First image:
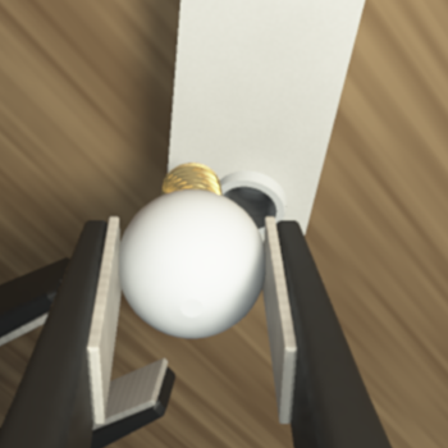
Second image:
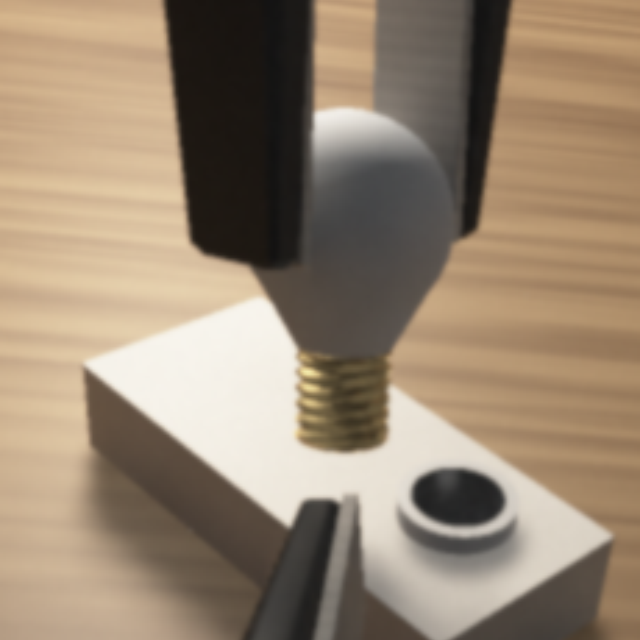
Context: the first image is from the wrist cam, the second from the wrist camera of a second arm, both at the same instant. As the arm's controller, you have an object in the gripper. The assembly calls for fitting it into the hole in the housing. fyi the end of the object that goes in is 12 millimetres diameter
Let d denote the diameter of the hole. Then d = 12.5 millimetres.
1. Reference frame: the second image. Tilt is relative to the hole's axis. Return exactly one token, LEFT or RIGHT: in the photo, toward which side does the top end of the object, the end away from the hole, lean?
LEFT
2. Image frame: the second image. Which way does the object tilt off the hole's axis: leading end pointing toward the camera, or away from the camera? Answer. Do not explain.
toward
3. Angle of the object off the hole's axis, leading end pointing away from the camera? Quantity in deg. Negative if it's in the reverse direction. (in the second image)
-18
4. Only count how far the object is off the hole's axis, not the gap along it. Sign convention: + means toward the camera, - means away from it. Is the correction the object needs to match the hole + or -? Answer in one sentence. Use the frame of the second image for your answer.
The correction is -.
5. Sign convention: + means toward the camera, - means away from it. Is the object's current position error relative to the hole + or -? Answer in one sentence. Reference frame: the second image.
The error is +.
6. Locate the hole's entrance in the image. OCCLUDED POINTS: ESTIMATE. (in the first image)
(247, 208)
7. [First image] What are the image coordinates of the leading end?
(192, 187)
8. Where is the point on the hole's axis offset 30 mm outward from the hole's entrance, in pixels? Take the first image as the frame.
(220, 315)
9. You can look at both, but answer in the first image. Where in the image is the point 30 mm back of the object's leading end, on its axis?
(192, 273)
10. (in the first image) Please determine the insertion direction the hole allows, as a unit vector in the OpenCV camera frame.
[0.22, -0.68, 0.70]
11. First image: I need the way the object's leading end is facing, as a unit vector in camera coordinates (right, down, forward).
[0.00, -0.51, 0.86]
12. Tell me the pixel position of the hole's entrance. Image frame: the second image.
(458, 496)
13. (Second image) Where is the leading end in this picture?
(342, 439)
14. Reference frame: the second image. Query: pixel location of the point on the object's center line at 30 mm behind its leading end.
(347, 194)
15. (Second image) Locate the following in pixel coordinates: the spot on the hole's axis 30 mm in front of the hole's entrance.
(482, 294)
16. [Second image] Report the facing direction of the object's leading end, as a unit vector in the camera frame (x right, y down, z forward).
[-0.06, 0.94, 0.34]
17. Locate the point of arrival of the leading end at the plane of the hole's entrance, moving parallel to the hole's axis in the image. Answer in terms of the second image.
(339, 490)
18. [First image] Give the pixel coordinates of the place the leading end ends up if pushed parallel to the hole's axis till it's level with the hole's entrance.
(200, 161)
